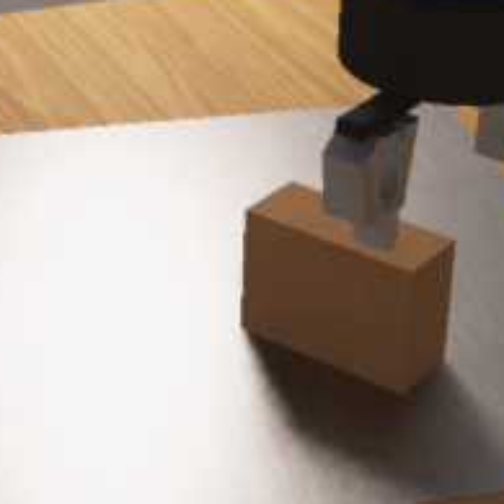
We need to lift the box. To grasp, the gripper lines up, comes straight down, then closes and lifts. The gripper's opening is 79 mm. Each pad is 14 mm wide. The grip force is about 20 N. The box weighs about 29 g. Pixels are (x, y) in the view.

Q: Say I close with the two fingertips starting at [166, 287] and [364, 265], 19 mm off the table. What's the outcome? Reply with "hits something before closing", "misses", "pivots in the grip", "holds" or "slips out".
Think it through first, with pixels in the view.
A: Way in: clear.
The fingers overlap it by 33 mm from their tips.
They meet a corner or a slope.
That's too steep for friction to hold.
Answer: slips out
